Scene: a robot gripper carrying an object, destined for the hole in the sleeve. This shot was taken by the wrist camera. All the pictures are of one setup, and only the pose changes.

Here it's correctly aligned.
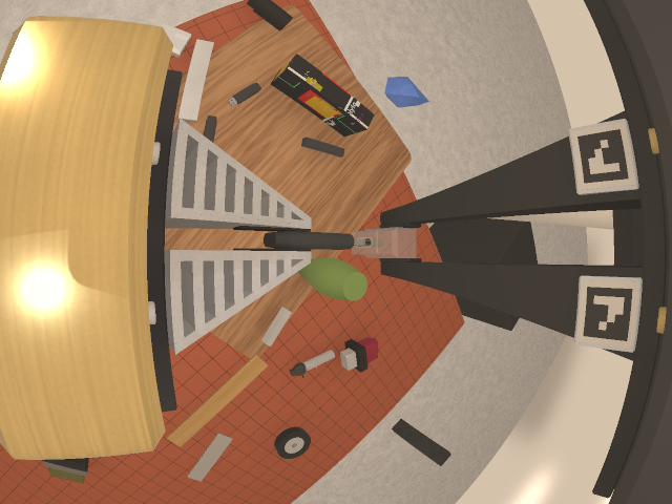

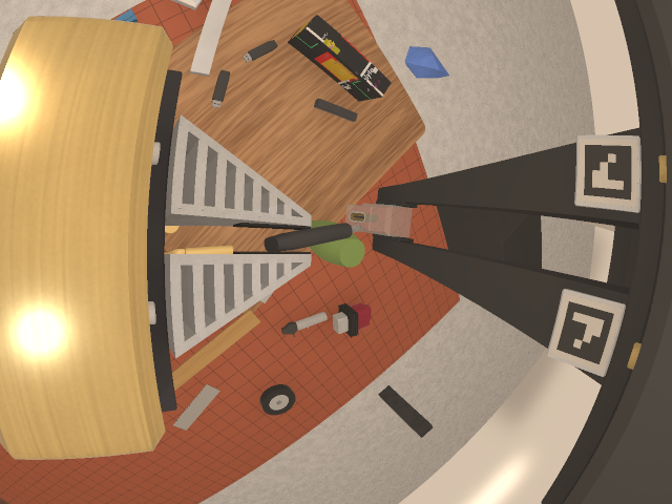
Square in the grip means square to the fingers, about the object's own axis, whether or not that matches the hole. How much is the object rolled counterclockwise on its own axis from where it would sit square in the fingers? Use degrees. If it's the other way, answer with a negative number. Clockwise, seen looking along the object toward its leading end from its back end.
0

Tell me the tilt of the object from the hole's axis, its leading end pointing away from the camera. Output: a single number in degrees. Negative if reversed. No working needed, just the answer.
6

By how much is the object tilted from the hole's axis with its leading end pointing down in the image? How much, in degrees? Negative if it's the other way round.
-10
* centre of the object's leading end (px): [355, 228]
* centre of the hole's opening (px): [357, 216]
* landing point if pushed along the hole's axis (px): [356, 228]

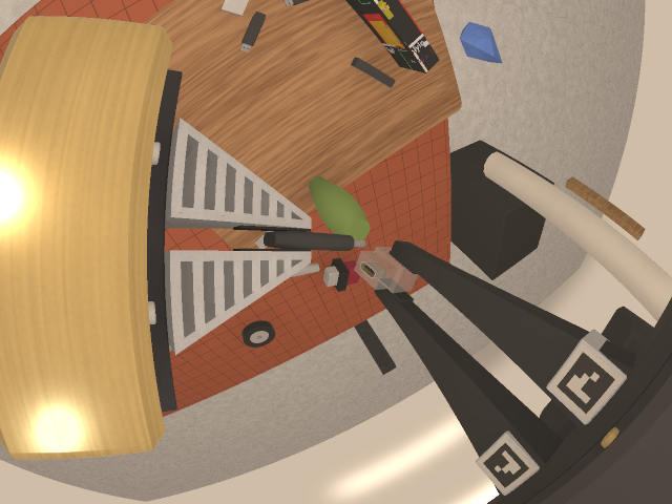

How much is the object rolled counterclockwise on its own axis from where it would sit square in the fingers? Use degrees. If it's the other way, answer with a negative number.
0

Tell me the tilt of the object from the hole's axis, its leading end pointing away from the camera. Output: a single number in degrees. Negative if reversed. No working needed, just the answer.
0

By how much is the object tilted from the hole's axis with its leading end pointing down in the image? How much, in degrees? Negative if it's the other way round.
1
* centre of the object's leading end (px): [359, 244]
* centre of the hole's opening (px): [367, 269]
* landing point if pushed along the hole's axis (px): [370, 244]

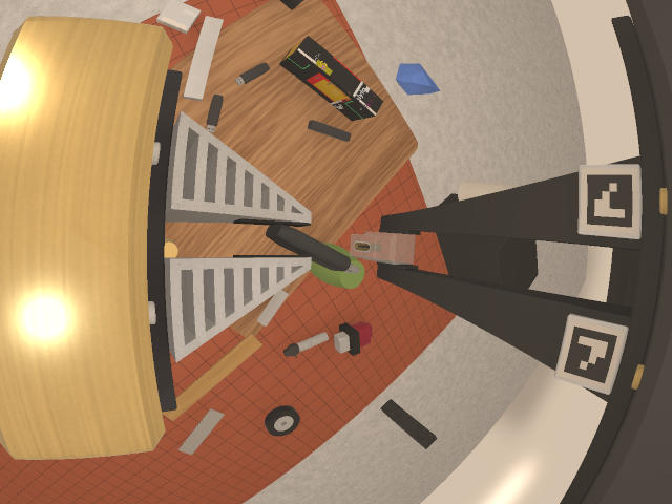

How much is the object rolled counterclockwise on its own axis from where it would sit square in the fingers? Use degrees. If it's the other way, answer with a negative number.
-1

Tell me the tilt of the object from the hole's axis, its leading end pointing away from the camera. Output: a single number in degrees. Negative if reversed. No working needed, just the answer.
4

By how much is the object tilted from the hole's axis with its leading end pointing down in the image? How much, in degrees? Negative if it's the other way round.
21
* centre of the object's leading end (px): [352, 270]
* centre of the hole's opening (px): [361, 246]
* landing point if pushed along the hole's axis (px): [361, 270]

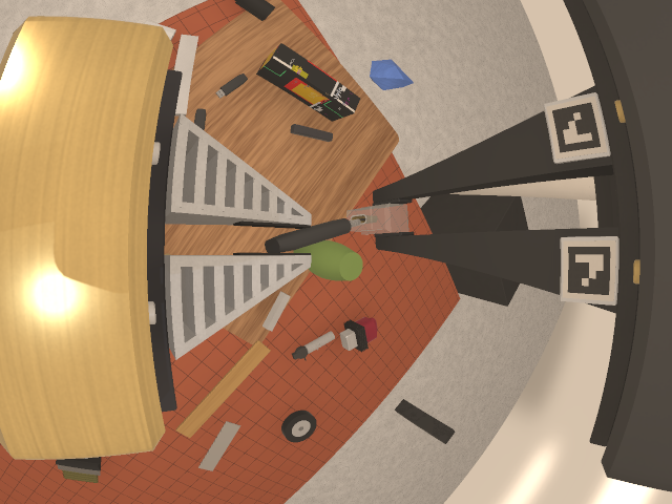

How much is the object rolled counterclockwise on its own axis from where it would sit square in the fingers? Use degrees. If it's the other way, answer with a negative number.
3

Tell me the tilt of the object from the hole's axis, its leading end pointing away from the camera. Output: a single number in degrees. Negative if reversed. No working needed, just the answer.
4

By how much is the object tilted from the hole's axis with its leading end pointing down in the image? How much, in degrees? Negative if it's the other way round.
-11
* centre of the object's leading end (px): [353, 222]
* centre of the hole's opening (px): [358, 219]
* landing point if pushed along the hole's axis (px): [365, 222]

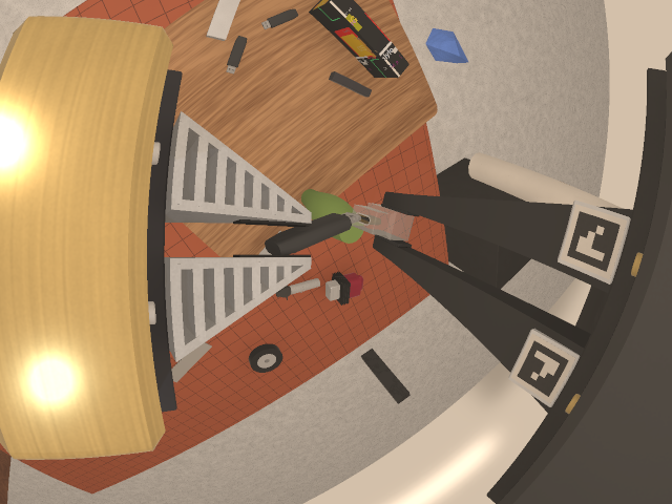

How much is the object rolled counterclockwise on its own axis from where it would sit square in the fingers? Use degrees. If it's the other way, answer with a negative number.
-15

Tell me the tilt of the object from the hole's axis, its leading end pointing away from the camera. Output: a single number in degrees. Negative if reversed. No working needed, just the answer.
6

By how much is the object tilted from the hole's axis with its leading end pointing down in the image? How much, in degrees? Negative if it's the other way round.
-19
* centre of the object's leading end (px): [353, 216]
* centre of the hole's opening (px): [362, 218]
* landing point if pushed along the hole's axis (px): [370, 218]

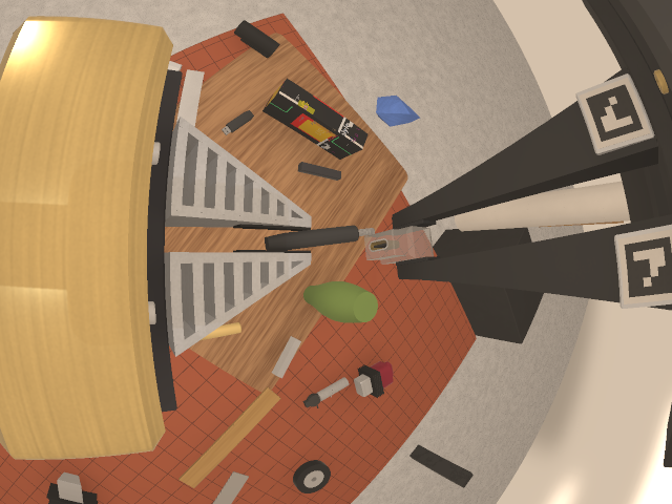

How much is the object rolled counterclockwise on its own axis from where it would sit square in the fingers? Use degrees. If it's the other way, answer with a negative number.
-1

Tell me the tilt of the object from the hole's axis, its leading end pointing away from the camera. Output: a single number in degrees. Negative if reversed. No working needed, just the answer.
-17

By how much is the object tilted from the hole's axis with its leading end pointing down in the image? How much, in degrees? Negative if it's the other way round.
-9
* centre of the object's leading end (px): [370, 231]
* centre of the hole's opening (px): [378, 245]
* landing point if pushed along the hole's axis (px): [376, 232]

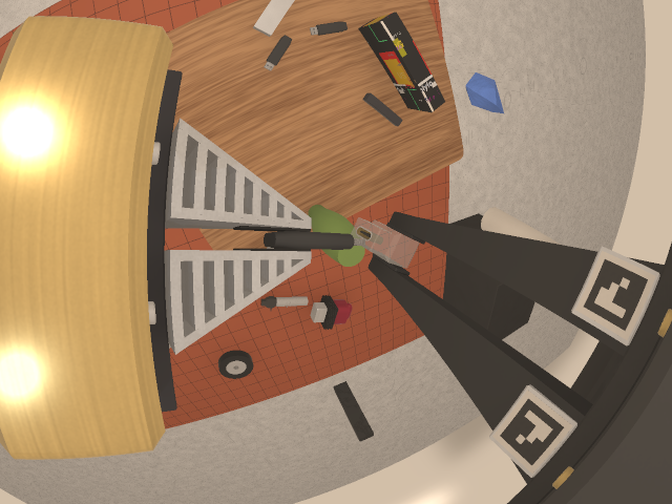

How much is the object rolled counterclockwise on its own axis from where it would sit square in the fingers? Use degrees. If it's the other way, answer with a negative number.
0

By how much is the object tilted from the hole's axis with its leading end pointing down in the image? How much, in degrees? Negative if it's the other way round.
-13
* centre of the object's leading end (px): [358, 242]
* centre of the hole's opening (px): [363, 233]
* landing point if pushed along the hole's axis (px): [359, 242]
